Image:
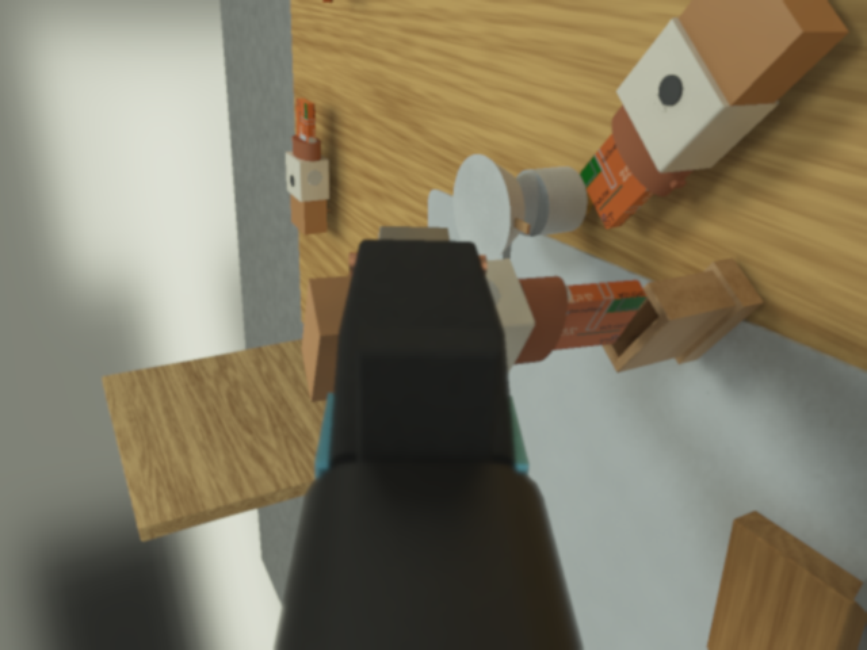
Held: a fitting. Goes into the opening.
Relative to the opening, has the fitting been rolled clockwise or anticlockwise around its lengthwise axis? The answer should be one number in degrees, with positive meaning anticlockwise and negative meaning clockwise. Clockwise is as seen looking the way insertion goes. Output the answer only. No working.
4
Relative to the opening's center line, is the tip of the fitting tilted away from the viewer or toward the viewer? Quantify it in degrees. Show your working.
If it were straight, the fitting would be seen about 49° from end-on
It's seen about 58° from end-on
Its tail end leans 58 - 49 = 9° away from the viewer, so its tip points toward the viewer
Final answer: 9° toward
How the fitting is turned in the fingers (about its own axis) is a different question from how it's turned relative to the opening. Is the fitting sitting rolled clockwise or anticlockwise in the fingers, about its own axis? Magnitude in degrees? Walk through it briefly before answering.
Across its tip, its midline runs from (623, 305) to (630, 320)
Square in the fingers, that would run from (621, 309) to (631, 316)
So it's rolled about 30° clockwise
Final answer: 30° clockwise
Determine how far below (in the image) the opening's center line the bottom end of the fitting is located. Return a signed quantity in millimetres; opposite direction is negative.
-5.5
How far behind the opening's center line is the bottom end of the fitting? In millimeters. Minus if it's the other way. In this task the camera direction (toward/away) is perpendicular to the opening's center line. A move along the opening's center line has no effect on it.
-10.4
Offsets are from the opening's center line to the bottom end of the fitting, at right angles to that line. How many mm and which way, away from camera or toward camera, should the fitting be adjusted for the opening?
10.4 mm away from the camera.
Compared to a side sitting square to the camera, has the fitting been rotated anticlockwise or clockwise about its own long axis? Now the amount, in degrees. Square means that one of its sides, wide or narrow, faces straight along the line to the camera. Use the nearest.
33° anticlockwise
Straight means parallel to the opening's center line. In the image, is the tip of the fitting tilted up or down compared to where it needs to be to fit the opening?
down
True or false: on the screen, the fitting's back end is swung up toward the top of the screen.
True
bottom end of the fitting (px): (626, 312)
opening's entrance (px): (630, 330)
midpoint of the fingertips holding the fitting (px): (411, 327)
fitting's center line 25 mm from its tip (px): (552, 319)
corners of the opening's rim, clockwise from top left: (646, 299), (657, 316), (616, 358), (607, 342)
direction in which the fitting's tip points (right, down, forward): [0.95, -0.09, 0.30]
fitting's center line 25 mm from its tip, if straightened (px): (560, 327)
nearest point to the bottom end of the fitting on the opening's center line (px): (609, 335)
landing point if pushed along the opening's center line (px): (649, 308)
